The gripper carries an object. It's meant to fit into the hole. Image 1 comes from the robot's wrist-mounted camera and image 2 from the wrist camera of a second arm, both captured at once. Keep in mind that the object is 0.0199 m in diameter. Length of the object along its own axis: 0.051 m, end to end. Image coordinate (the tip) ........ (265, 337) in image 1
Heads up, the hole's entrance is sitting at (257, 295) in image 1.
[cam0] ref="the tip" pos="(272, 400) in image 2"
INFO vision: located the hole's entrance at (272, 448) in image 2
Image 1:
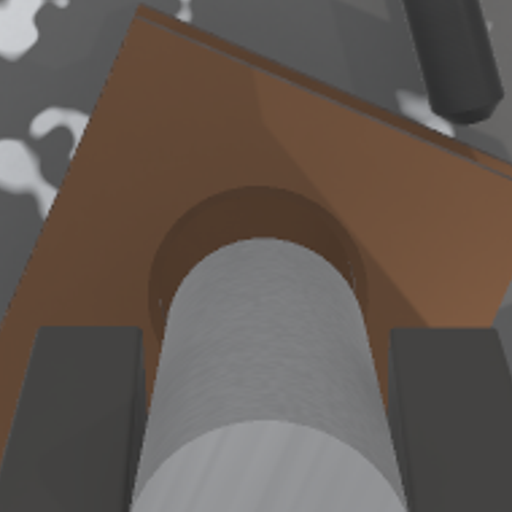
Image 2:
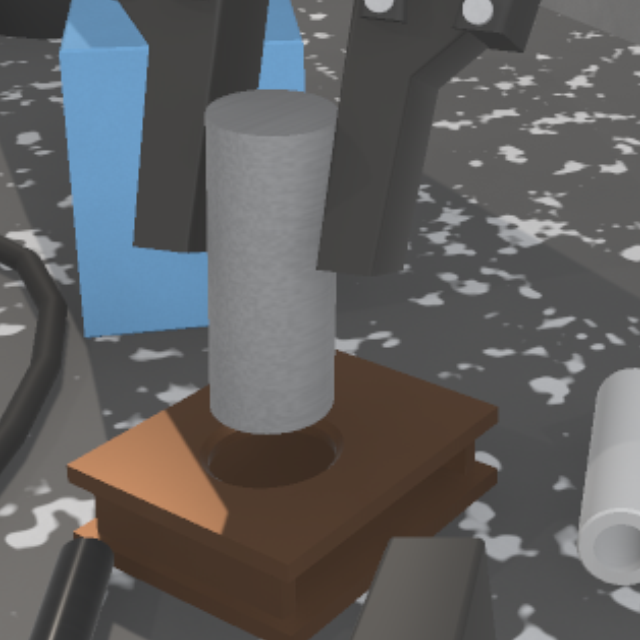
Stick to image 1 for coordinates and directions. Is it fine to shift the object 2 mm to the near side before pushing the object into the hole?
Not yet. Swing the object's back end 3 deg right, pivoting on its tip. Then make that move, and slide it straight in.
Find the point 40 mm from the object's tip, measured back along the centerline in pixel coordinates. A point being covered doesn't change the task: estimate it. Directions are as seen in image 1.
(268, 499)
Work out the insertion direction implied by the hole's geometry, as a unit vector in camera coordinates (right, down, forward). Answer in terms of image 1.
[0.02, -0.02, 1.00]
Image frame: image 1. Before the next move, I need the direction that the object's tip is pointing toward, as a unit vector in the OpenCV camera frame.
[0.07, 0.00, 1.00]
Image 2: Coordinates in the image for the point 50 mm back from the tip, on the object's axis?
(273, 120)
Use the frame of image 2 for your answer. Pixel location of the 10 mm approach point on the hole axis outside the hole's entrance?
(270, 395)
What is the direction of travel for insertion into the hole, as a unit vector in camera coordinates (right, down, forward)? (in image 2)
[-0.04, 0.94, 0.33]
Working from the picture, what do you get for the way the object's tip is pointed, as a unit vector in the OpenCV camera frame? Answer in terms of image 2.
[-0.09, 0.93, 0.35]
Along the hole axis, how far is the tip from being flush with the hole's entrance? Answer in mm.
8 mm
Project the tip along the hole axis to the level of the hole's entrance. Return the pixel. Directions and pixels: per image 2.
(274, 441)
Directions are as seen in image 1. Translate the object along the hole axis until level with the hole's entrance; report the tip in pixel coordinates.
(261, 312)
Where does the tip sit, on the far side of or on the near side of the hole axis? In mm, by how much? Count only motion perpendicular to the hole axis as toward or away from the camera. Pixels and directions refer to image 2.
Far side, 2 mm
